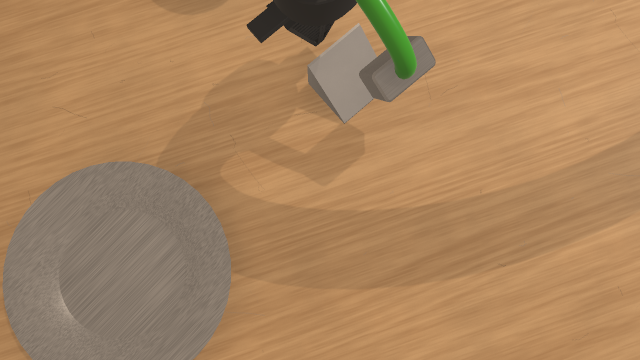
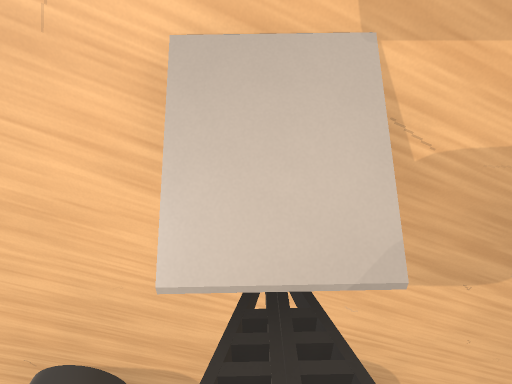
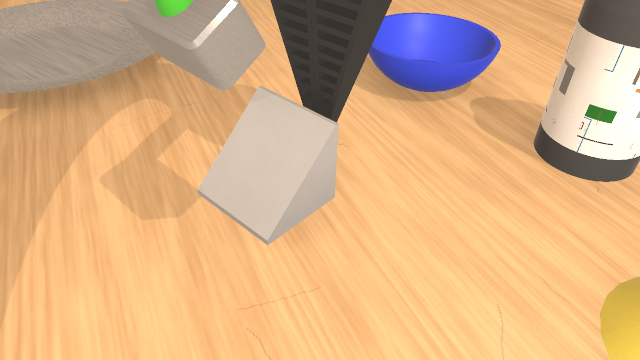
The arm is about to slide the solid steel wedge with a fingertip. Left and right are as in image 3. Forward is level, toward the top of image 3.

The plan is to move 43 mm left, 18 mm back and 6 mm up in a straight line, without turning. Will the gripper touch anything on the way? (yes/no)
yes
